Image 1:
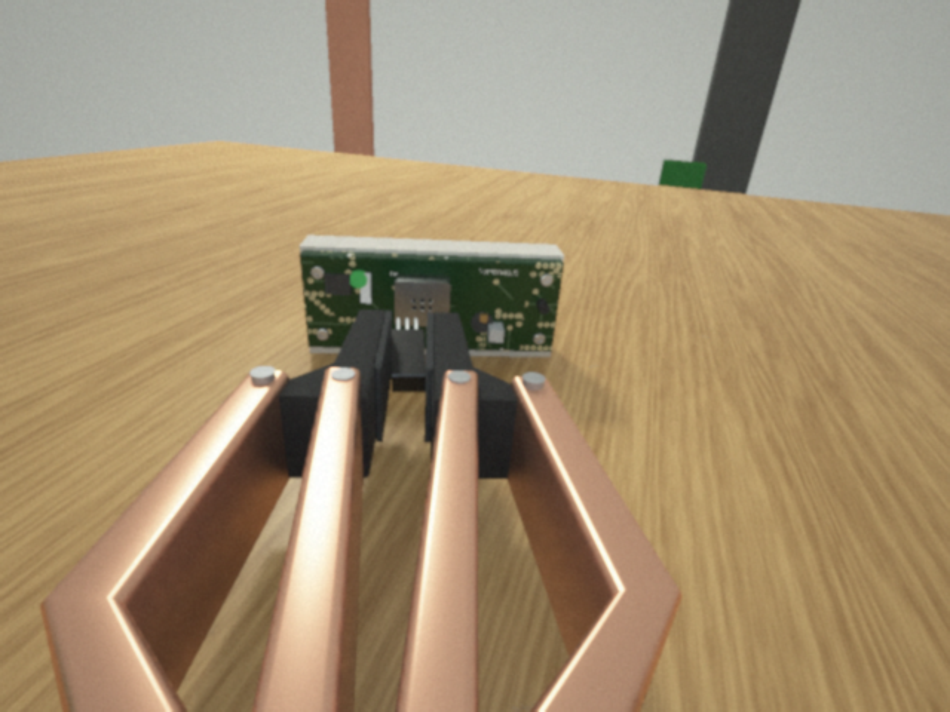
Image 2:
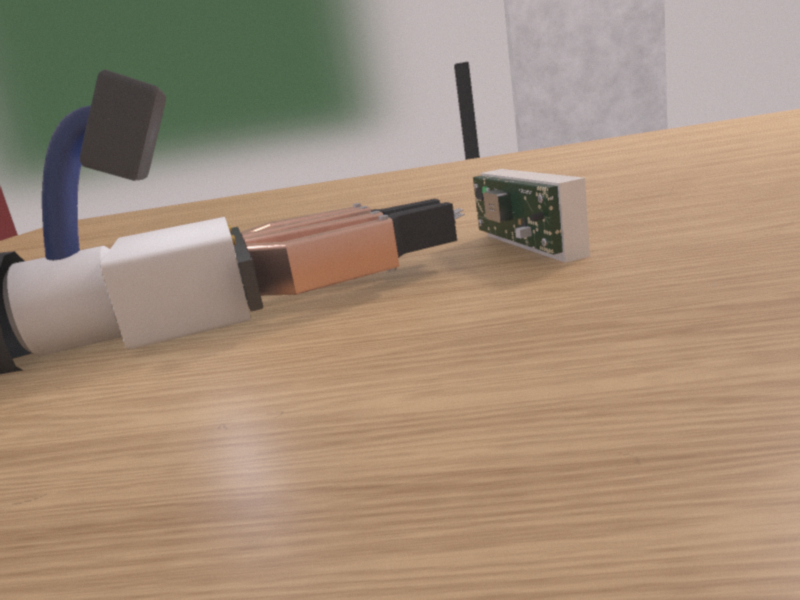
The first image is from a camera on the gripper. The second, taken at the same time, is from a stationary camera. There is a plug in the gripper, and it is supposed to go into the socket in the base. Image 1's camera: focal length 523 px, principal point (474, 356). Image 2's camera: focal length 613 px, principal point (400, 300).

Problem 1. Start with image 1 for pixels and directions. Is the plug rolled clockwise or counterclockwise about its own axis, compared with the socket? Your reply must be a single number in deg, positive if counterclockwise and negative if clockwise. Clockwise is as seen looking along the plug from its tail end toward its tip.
-1

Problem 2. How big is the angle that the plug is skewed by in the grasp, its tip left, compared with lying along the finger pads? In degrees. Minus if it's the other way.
4

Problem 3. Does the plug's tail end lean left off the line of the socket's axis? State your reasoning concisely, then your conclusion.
Tip at (407, 323)
20 mm back along its center line: (408, 367)
If it were straight, that would be at (403, 354)
The difference has a component of 5.7 px right
At about 3.88 px/mm, that's 5.7 / 3.88 = 1.5 mm
Its tail end leans asin(1.5 / 20) = 4° that way, so its tip points left
Answer: No

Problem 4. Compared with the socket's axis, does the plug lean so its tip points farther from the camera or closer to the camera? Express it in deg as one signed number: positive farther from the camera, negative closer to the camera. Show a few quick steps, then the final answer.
Tip at (407, 323)
20 mm back along its center line: (408, 367)
If it were straight, that would be at (403, 354)
The difference has a component of 13.8 px farther from the camera
At about 3.39 px/mm, that's 13.8 / 3.39 = 4.1 mm
Its tail end leans asin(4.1 / 20) = 12° that way, so its tip points closer to the camera
Answer: -12
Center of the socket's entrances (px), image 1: (422, 304)
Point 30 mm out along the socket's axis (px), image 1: (420, 346)
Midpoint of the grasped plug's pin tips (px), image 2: (461, 211)
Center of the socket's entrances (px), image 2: (491, 207)
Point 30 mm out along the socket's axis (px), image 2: (440, 218)
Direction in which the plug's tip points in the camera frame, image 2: [0.87, -0.44, 0.23]
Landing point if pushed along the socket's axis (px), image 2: (488, 205)
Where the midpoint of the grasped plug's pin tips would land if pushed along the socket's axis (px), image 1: (409, 303)

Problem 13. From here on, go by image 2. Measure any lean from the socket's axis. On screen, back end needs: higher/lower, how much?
Higher, 12°

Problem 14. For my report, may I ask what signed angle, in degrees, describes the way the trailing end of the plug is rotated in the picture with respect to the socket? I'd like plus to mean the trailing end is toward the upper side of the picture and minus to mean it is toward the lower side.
-12°
